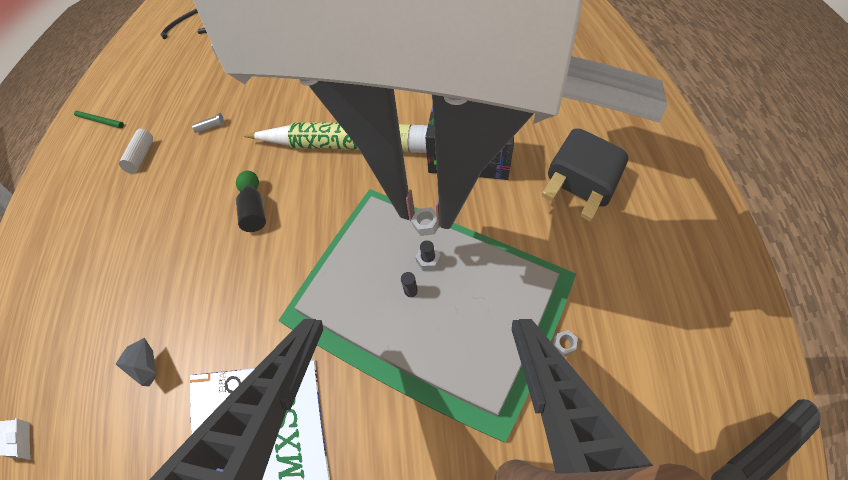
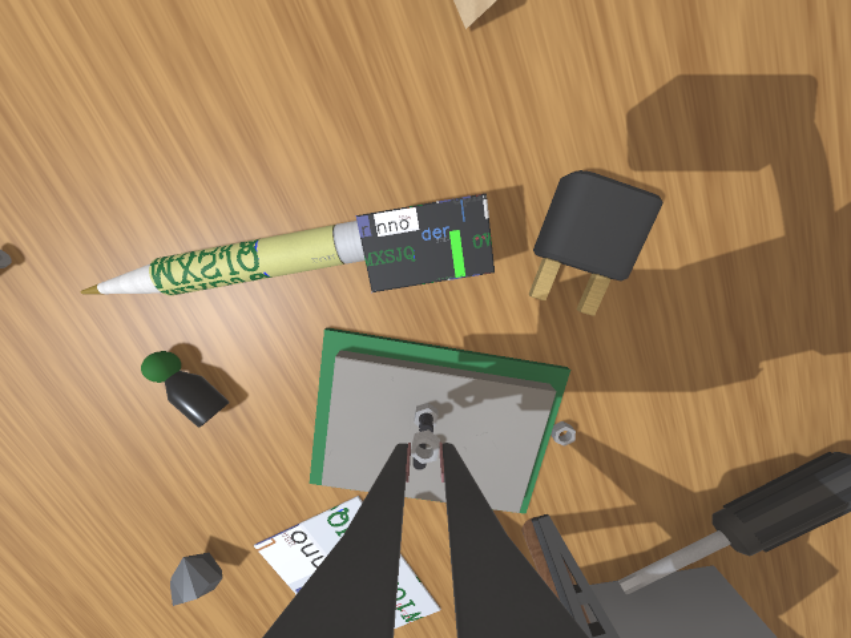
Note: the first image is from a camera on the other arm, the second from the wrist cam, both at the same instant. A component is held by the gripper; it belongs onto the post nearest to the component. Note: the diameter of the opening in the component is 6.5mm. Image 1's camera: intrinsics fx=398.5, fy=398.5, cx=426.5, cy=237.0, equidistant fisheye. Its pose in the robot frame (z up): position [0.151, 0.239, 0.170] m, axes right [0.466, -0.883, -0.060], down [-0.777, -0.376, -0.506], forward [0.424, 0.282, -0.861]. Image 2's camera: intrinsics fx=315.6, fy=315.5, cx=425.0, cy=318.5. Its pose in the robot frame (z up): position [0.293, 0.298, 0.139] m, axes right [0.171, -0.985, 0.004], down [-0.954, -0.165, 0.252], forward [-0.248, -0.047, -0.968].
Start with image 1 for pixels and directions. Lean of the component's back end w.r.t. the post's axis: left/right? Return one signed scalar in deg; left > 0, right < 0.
6.8
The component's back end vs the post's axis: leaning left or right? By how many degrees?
6.8° left
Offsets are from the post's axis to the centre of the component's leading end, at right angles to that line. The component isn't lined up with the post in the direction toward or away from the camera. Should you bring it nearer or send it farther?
Nearer
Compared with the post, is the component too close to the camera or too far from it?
Too far
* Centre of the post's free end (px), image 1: (426, 246)
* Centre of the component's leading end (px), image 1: (427, 225)
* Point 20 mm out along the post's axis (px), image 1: (423, 219)
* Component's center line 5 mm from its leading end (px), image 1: (425, 218)
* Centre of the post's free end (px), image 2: (426, 431)
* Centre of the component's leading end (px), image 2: (426, 442)
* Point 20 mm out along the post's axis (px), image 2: (426, 465)
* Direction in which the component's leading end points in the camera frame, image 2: [0.12, -0.26, 0.96]
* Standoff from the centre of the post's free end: 11 mm
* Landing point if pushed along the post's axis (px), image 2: (426, 424)
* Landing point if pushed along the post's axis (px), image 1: (428, 239)
